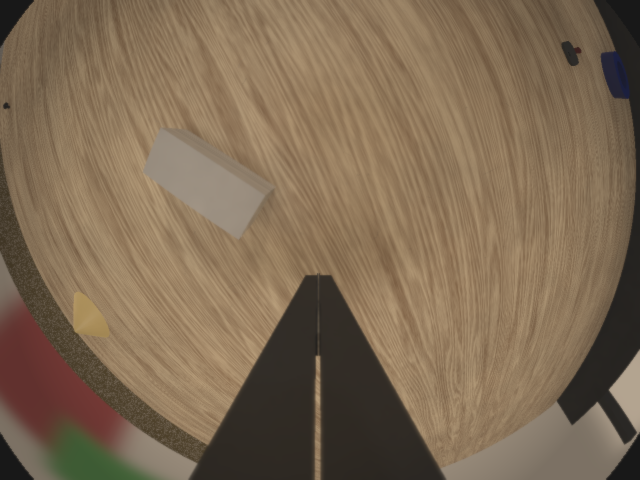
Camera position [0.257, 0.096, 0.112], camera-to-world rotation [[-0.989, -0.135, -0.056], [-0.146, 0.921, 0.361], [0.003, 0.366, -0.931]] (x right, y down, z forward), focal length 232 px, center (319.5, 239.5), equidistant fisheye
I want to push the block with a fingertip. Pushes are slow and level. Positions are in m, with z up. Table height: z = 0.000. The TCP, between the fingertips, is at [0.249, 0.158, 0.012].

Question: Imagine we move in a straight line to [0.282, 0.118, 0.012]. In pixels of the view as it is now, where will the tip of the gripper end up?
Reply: [257, 196]

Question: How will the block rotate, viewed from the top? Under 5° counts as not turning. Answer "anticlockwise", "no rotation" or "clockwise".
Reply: anticlockwise

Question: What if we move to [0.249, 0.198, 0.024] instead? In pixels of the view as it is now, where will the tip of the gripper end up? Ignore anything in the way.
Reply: [307, 352]
